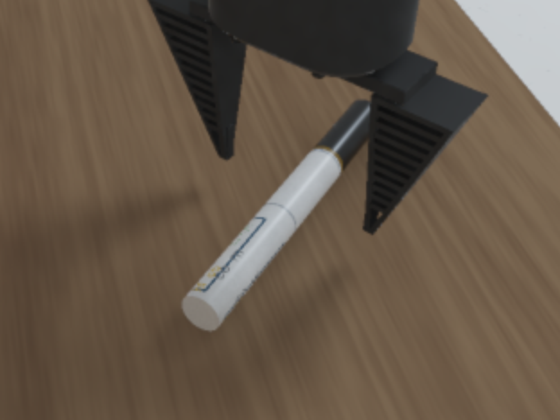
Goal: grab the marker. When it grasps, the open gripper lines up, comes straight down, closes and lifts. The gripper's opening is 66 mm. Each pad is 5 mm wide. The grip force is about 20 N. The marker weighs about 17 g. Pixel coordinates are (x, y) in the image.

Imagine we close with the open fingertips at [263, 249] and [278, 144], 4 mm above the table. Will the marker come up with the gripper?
No.
